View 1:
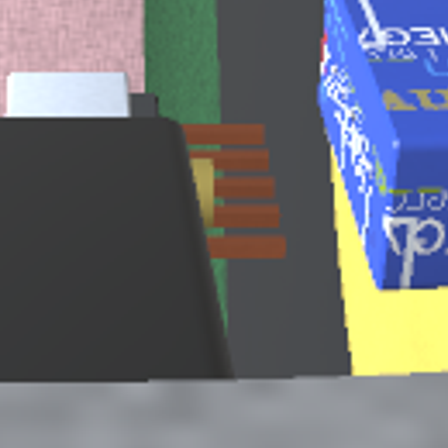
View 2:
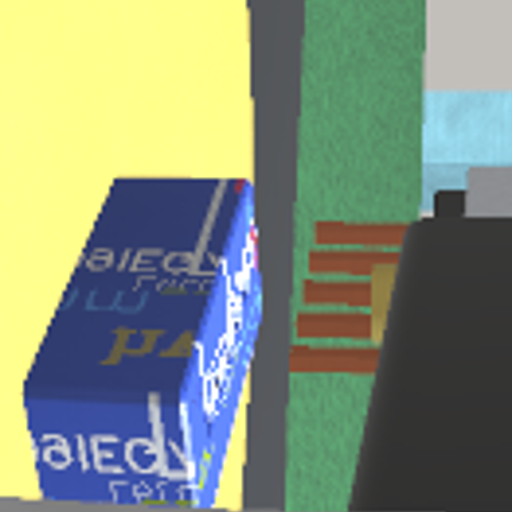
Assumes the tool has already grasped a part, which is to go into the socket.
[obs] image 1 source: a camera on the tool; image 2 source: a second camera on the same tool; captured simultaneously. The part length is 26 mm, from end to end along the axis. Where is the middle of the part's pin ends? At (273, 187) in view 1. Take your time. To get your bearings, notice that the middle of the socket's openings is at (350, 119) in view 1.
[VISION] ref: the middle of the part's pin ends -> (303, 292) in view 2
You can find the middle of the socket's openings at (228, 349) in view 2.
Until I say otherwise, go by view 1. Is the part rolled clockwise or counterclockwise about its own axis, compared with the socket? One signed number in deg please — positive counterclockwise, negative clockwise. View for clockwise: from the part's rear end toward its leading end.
-1
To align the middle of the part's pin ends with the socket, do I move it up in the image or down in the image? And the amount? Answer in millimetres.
up, 6.4 mm
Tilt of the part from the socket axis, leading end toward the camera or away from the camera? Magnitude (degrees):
toward, 1°
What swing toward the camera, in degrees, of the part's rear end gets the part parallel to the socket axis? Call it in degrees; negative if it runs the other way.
1
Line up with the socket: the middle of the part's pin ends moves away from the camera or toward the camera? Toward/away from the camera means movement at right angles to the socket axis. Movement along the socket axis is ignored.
toward
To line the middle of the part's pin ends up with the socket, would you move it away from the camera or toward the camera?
toward
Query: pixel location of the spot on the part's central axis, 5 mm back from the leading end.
(221, 187)
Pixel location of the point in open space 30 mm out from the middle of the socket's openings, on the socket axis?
(33, 123)
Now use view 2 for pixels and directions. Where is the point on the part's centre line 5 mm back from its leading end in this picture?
(362, 293)
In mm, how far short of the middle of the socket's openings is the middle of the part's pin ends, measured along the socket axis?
7.2 mm
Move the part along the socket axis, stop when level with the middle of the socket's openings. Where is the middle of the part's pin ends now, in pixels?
(219, 290)
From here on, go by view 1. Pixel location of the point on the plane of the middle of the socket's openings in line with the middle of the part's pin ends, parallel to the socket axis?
(346, 186)
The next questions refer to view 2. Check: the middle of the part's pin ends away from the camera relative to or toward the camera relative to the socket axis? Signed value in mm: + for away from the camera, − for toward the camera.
-4.6
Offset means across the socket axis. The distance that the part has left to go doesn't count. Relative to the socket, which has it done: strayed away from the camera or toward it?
toward
